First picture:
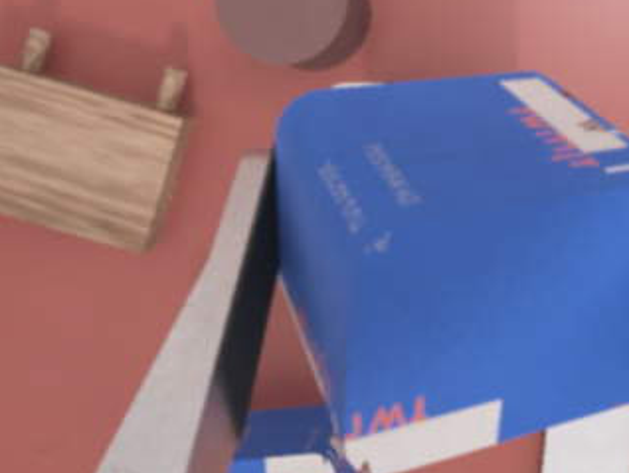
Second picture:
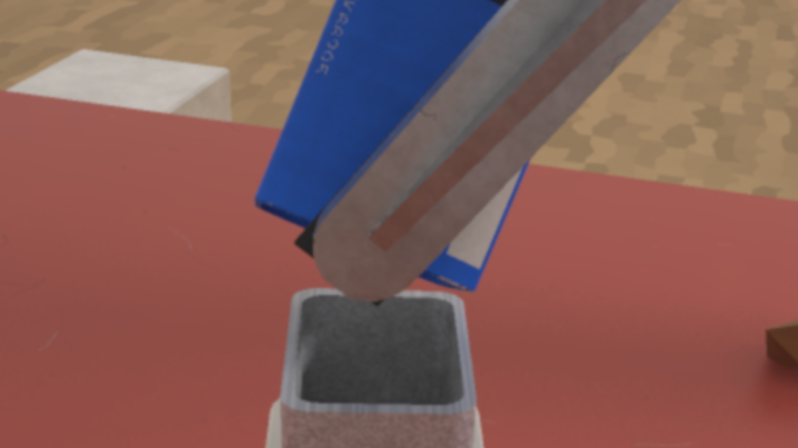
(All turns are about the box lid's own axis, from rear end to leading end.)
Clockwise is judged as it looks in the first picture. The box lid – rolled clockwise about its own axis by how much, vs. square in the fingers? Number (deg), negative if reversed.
5
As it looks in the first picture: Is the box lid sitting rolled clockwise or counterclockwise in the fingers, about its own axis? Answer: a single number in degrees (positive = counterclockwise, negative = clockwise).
-5
